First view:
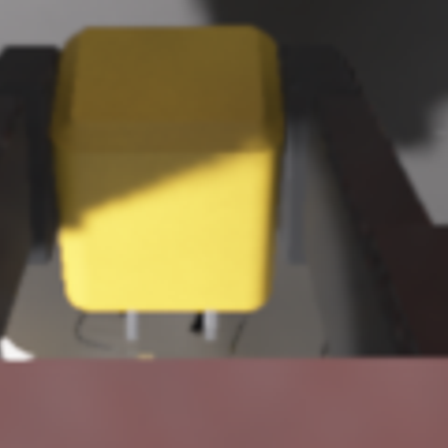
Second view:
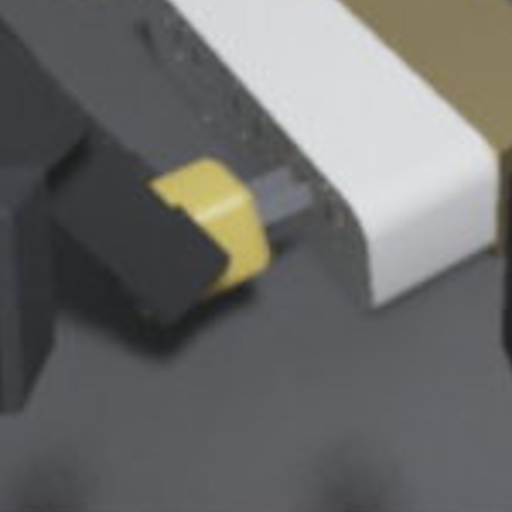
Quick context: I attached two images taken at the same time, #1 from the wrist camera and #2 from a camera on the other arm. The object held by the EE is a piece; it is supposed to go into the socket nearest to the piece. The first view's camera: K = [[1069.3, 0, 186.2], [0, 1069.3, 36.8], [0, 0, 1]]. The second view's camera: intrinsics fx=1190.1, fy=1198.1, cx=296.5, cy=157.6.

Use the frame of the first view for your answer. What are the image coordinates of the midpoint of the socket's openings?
(166, 307)
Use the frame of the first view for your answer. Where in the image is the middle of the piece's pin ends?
(171, 324)
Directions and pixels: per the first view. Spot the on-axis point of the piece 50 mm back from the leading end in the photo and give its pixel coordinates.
(168, 96)
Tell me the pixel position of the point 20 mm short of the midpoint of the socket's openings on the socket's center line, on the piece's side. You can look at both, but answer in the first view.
(159, 227)
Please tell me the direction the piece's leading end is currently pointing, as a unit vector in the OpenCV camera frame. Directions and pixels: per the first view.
[0.00, 0.79, 0.62]
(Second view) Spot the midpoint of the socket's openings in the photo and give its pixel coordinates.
(316, 198)
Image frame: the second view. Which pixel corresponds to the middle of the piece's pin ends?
(301, 183)
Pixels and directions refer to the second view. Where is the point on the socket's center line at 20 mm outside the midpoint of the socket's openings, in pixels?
(254, 229)
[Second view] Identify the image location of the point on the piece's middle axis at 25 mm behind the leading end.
(220, 220)
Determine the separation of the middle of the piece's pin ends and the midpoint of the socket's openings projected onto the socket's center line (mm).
3 mm
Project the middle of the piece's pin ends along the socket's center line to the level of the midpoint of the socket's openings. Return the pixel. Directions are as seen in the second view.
(309, 179)
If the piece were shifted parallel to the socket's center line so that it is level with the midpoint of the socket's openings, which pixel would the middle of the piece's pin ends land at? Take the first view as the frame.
(172, 335)
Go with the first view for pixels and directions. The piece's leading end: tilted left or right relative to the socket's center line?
left
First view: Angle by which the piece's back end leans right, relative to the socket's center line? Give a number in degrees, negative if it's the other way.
3
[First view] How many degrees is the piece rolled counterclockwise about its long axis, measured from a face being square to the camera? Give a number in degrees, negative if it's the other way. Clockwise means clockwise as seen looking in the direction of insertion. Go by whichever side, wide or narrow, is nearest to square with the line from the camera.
-1
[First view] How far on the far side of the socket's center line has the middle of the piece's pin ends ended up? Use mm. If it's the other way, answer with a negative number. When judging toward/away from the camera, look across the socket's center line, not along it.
-6
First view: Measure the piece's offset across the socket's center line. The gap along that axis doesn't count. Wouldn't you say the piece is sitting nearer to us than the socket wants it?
Yes
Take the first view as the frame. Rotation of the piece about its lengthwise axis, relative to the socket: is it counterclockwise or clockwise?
counterclockwise
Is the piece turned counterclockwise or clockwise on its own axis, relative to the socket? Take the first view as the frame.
counterclockwise
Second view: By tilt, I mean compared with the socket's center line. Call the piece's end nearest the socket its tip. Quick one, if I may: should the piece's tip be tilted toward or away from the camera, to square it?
Away
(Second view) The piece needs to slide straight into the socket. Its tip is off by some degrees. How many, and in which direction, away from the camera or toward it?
2 degrees, toward the camera.
